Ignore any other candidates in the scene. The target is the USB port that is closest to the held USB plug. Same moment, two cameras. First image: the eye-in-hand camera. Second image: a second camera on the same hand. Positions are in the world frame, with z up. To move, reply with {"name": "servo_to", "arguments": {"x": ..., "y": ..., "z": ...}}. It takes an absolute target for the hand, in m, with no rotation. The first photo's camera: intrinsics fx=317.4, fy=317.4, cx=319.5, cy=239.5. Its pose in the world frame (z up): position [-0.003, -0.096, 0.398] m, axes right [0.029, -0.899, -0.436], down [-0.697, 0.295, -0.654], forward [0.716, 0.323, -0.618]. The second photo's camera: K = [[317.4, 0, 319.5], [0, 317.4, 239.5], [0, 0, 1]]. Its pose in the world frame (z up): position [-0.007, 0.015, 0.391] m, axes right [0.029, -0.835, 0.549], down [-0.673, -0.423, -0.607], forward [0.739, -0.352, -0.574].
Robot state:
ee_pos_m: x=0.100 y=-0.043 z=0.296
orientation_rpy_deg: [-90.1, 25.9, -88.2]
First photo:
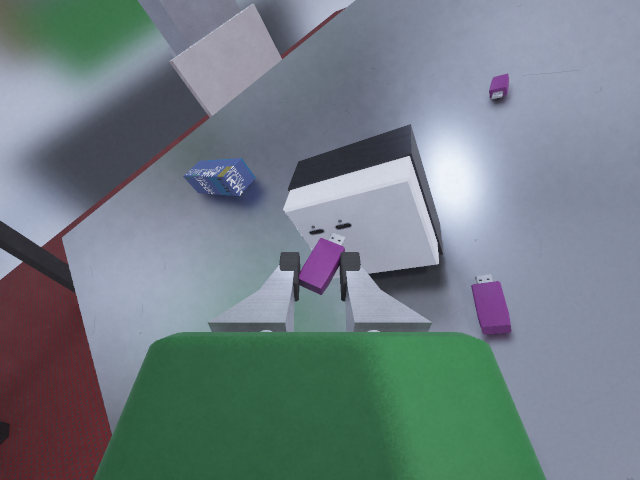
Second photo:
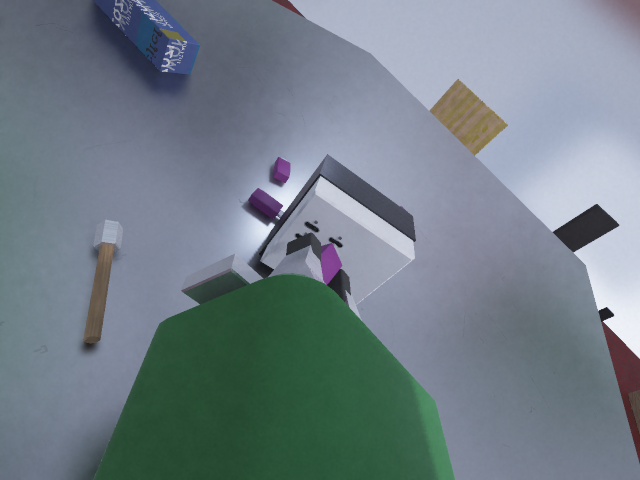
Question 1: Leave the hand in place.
{"name": "servo_to", "arguments": {"x": 0.100, "y": -0.043, "z": 0.296}}
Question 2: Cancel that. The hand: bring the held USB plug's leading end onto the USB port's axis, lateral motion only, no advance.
{"name": "servo_to", "arguments": {"x": 0.100, "y": -0.043, "z": 0.293}}
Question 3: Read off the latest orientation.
[-90.1, 25.9, -88.2]
